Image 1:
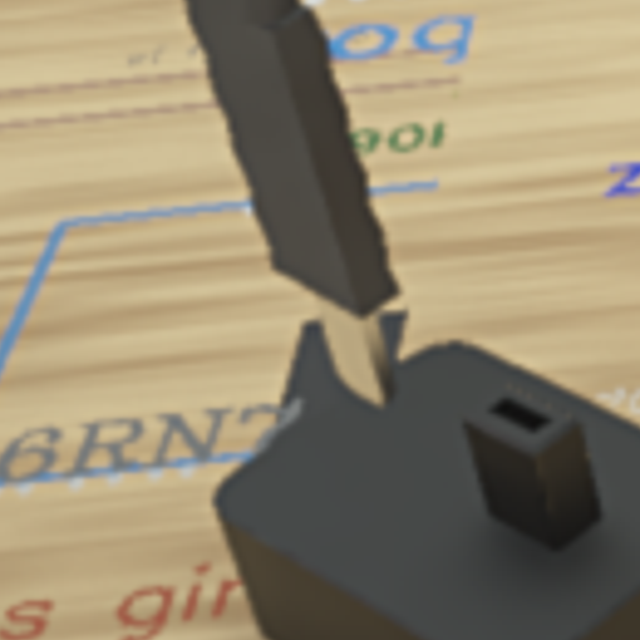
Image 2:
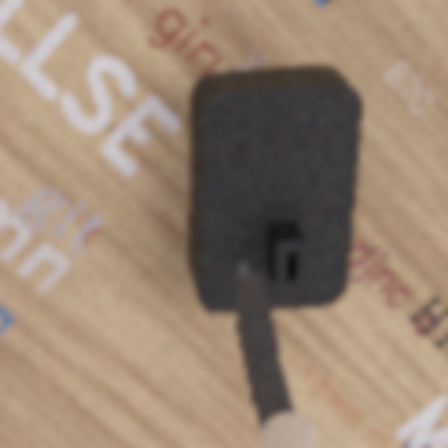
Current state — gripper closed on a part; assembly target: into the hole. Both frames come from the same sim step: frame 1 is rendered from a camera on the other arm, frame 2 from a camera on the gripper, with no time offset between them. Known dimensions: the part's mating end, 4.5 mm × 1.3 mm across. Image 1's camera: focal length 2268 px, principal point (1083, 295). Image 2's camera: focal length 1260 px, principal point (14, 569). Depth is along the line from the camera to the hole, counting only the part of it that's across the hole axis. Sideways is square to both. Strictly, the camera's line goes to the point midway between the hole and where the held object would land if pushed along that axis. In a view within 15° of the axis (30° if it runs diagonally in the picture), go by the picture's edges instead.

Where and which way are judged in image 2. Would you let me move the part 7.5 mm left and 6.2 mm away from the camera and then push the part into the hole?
No. That move goes the wrong way. Swing the part's back end 4° right and 2° toward the camera, pivoting on its tip. Move the part 7.5 mm right and 6.2 mm away from the camera. Then guide it straight in.
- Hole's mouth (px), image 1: (519, 415)
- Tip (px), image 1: (372, 393)
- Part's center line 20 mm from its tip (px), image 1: (298, 161)
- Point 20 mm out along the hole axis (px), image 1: (461, 185)
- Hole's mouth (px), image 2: (292, 266)
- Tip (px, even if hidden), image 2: (240, 273)
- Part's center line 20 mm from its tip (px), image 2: (256, 334)
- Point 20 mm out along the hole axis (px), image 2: (318, 316)
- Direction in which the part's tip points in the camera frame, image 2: [0.03, -0.62, 0.78]
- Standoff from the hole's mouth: 7.2 mm
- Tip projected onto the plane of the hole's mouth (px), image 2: (233, 256)
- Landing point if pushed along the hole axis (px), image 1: (396, 473)
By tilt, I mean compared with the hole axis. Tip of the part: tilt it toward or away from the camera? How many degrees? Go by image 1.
Toward, 4°
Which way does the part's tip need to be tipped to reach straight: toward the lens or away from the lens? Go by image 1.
Toward the lens, by 4°.
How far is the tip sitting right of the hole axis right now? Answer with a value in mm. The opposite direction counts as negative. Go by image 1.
-9.3
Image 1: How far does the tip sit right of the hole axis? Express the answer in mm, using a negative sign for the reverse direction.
-9.3
